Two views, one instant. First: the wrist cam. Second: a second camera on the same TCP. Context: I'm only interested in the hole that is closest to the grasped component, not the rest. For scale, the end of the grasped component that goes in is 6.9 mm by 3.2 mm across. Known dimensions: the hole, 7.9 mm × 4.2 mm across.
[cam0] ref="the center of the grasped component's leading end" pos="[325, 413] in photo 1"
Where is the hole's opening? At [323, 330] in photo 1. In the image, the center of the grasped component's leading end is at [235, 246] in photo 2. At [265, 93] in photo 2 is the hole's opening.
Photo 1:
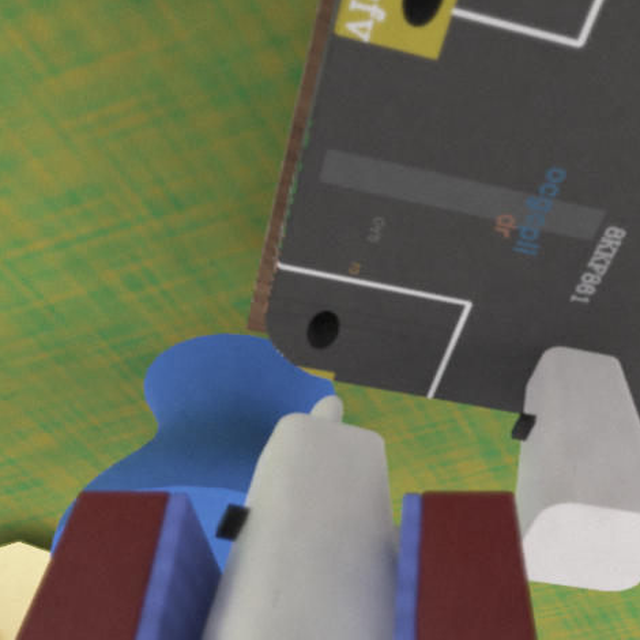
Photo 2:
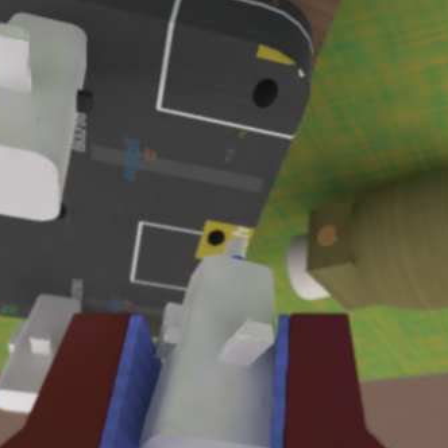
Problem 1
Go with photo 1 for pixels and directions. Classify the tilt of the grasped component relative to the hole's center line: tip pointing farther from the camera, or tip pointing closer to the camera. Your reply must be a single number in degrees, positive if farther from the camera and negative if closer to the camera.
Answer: 0

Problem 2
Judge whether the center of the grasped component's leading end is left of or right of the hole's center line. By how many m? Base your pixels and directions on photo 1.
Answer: Right, 0.001 m

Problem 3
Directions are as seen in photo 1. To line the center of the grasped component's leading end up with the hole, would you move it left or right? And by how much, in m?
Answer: Left, 0.001 m

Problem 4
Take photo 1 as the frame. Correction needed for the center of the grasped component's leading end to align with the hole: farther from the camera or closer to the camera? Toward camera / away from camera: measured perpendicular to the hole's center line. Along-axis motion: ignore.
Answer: Farther

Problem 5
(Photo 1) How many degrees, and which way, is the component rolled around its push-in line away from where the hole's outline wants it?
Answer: 8° clockwise.

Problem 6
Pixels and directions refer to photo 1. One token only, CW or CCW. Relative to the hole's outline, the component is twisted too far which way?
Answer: CW

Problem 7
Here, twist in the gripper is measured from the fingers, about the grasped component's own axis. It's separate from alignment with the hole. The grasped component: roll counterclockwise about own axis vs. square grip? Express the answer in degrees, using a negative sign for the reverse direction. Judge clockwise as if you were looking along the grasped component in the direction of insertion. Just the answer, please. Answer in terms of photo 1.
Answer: -25
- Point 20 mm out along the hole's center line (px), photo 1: [307, 454]
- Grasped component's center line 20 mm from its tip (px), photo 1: [306, 582]
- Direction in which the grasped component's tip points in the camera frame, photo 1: [-0.03, -0.66, 0.75]
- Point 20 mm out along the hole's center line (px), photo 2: [253, 187]
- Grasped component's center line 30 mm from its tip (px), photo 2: [208, 437]
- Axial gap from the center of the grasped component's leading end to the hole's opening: 0.024 m
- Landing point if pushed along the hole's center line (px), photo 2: [250, 137]
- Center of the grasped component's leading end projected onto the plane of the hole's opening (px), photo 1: [342, 264]
